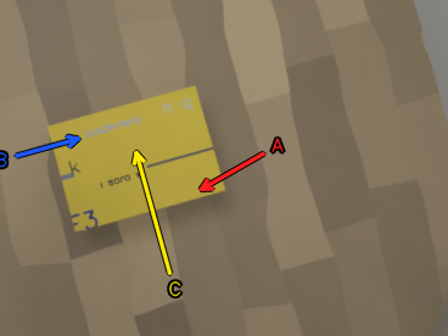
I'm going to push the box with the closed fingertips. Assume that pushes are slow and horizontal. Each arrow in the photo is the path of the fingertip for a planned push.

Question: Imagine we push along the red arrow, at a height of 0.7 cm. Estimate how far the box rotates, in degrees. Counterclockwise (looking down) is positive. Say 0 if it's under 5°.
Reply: -15

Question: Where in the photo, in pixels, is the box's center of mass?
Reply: [137, 160]

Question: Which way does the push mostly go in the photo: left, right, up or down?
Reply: left

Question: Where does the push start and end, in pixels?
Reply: From [263, 153] to [201, 189]
